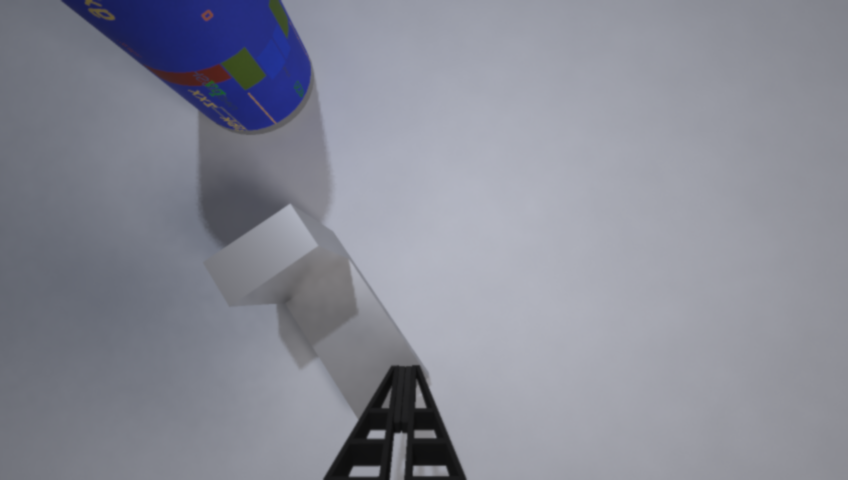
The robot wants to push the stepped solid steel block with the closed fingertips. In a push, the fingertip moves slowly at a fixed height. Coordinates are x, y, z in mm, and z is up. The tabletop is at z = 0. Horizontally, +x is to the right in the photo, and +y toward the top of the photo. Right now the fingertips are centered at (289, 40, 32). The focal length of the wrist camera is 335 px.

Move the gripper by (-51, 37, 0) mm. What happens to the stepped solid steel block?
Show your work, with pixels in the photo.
The push goes from (405, 371) to (284, 275).
In the photo, it goes mostly left.
The center of mass is at (318, 292). Projected to the push's height, it's at (307, 292).
The push's line passes through the center of mass.
Pushing left, through the center of mass, slides it with almost no turn.
Answer: It slides along with almost no turn.

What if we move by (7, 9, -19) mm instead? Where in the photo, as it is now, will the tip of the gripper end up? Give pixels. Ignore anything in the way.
(423, 339)

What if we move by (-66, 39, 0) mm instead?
(248, 272)

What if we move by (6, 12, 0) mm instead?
(420, 340)
